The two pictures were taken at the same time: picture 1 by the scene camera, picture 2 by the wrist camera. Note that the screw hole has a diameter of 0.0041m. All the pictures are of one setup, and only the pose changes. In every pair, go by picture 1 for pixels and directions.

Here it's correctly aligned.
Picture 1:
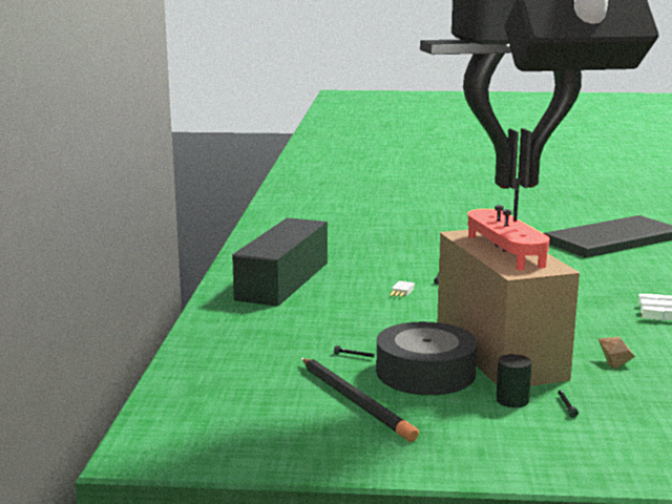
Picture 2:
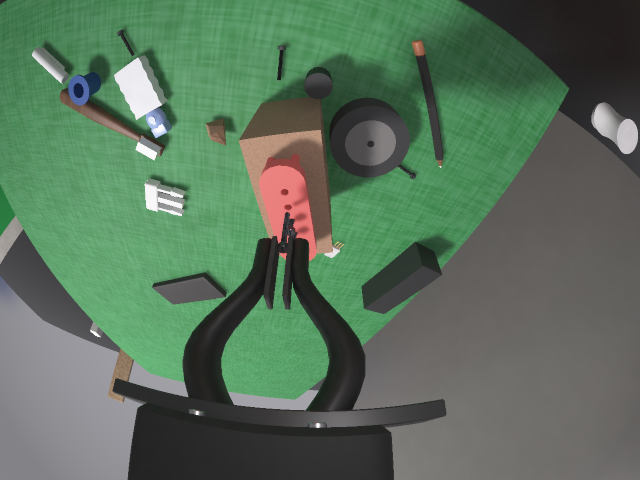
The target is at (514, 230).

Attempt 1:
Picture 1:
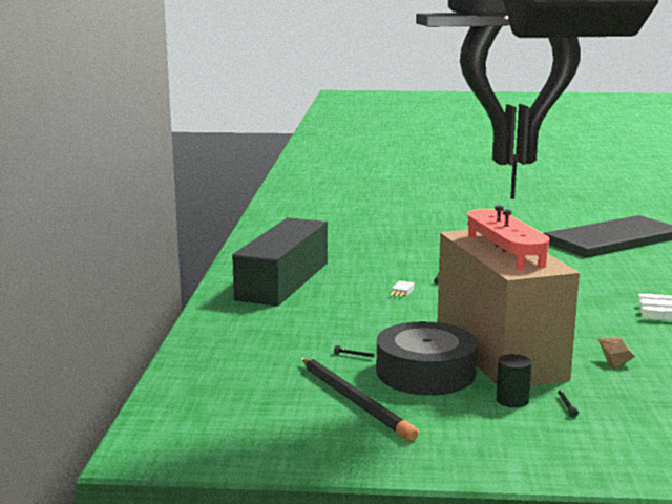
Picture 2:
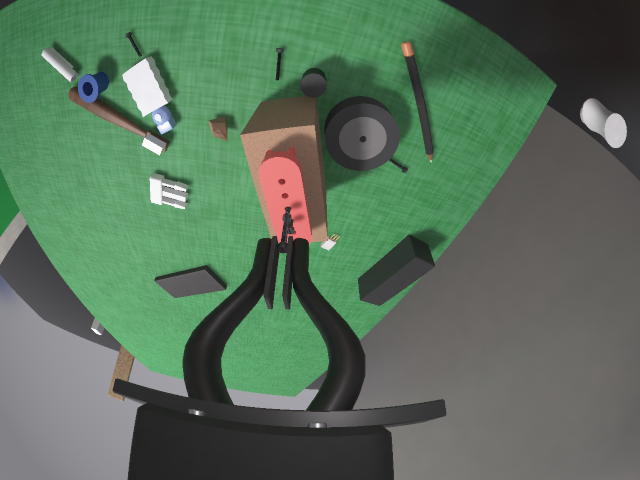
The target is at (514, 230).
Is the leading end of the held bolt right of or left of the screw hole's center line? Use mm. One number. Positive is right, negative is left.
-2.1

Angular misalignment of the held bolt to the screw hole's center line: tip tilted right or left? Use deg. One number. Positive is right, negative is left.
0.0

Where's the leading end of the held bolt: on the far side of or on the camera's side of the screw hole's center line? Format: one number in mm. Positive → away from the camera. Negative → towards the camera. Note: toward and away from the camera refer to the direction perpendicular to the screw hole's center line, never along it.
-4.3

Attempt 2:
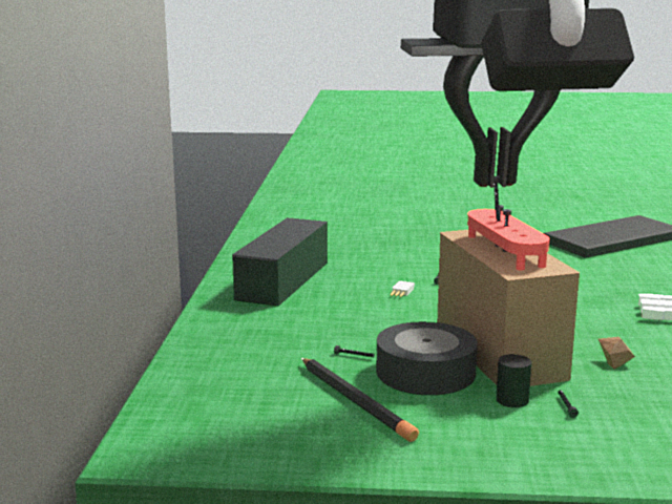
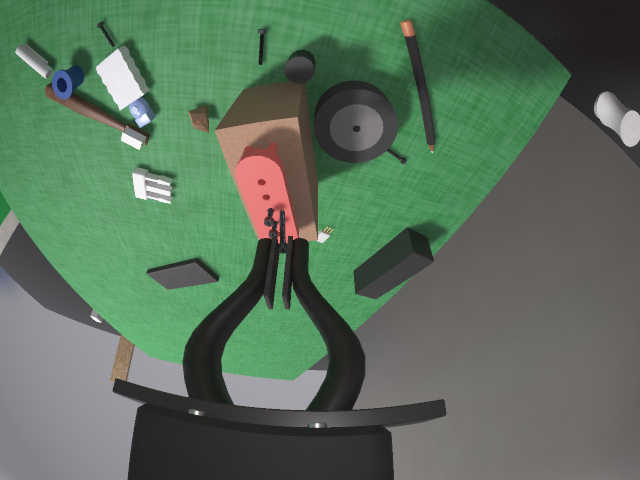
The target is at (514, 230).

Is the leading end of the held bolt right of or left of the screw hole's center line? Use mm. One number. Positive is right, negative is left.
-10.0

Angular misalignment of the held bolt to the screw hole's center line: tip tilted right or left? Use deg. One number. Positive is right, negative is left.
6.2

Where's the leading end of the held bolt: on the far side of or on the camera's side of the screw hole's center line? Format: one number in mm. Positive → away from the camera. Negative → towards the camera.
1.6

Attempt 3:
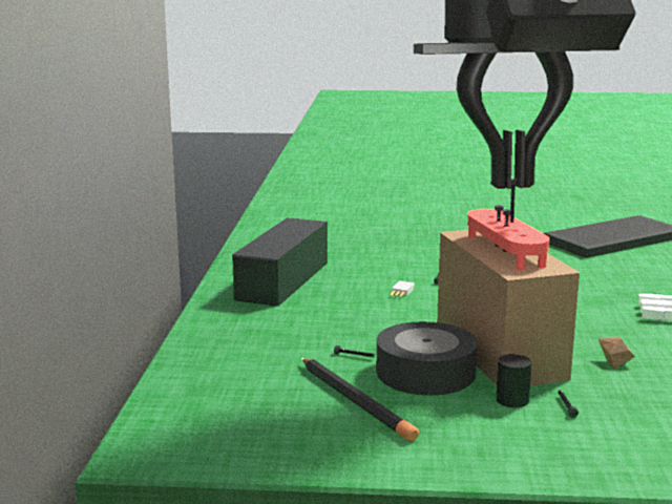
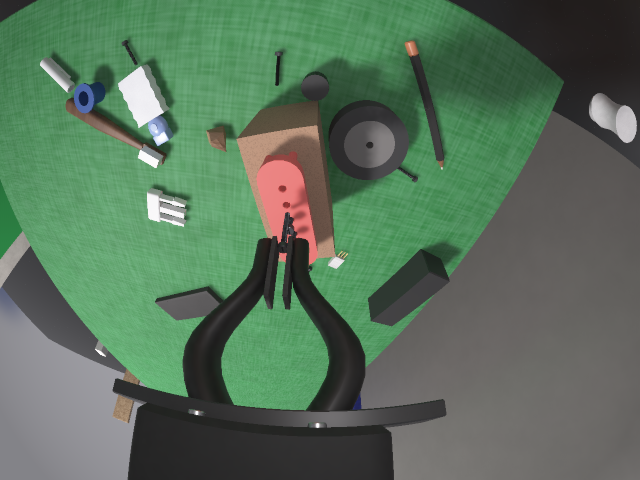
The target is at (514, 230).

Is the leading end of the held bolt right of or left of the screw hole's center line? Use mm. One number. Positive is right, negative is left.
-1.6

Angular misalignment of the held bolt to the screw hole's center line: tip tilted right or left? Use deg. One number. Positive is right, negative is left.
1.7

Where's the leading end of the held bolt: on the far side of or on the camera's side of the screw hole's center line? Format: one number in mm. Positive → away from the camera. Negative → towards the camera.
2.6

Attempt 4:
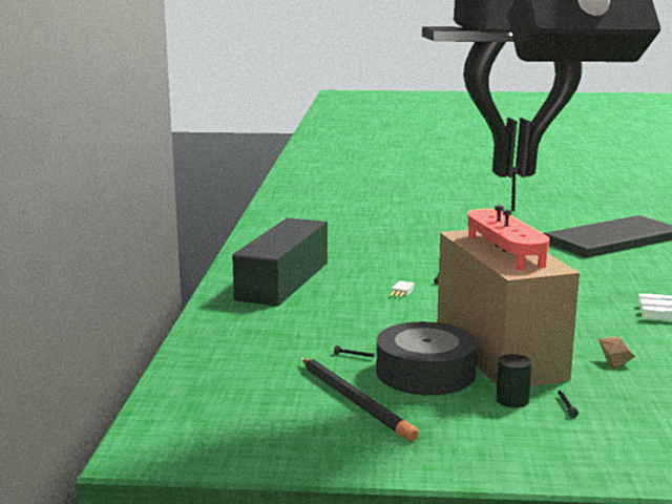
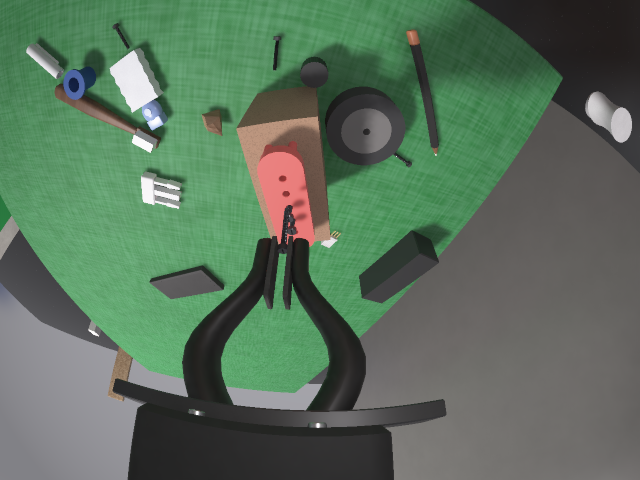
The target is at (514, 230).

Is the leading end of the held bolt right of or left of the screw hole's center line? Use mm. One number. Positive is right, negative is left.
-1.5

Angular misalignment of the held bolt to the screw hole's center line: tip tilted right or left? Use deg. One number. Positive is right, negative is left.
1.7

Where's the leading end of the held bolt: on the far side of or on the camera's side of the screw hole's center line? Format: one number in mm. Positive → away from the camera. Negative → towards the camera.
0.7

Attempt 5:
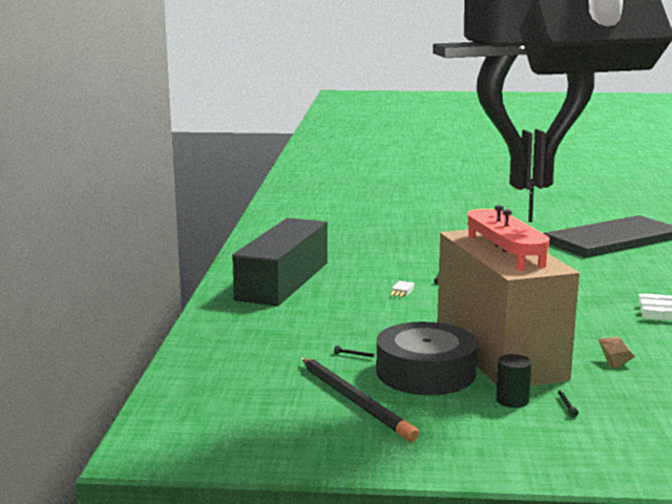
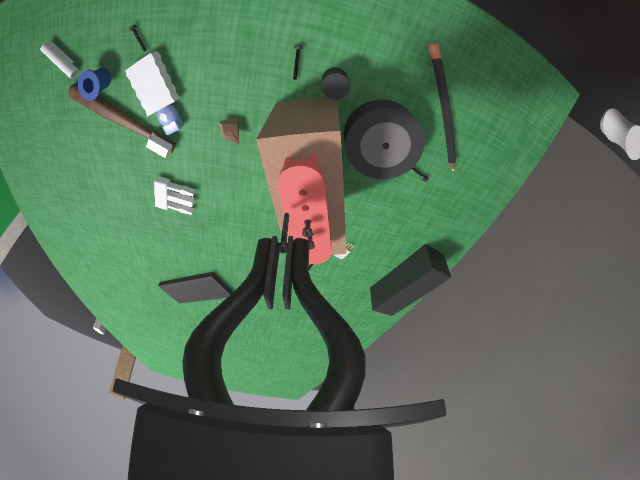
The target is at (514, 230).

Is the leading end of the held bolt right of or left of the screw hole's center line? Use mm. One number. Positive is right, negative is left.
9.0

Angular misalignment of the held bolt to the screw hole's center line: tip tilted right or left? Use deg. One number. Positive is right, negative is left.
1.4

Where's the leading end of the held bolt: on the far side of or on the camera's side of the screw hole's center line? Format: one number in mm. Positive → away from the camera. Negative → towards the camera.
4.5
